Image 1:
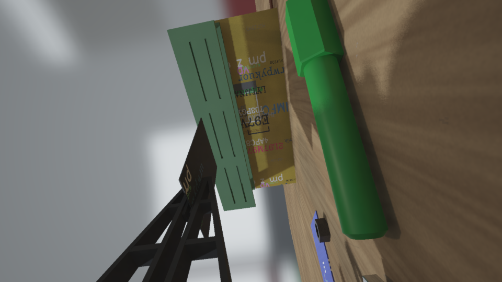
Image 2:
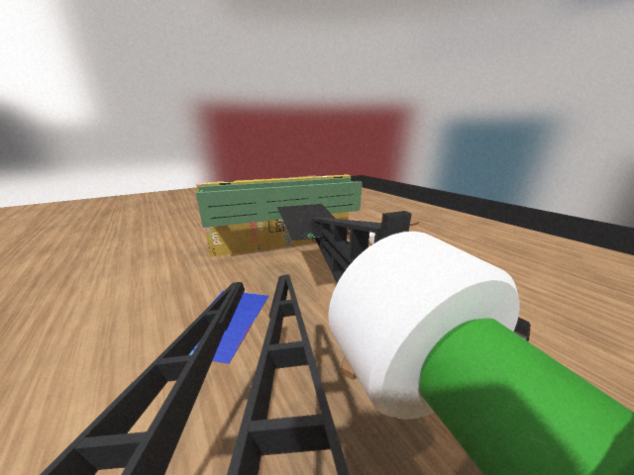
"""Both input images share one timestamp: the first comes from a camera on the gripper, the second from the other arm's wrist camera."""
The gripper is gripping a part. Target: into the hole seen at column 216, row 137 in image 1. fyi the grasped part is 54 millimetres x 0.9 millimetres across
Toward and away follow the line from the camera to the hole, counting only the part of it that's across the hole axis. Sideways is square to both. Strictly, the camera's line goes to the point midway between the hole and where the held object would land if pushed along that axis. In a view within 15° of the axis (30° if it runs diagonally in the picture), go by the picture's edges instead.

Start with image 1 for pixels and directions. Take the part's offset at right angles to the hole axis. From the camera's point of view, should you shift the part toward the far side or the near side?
The far side
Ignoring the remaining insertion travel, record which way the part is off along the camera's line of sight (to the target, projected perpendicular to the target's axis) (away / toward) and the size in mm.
Toward, 6.3 mm
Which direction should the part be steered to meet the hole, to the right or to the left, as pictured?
It should be steered to the right.
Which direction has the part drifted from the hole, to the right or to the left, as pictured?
It has drifted to the left.
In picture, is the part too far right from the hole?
No
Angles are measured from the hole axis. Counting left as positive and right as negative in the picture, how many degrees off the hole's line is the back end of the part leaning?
-4.6°
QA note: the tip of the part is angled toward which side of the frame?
Left
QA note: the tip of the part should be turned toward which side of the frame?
Right
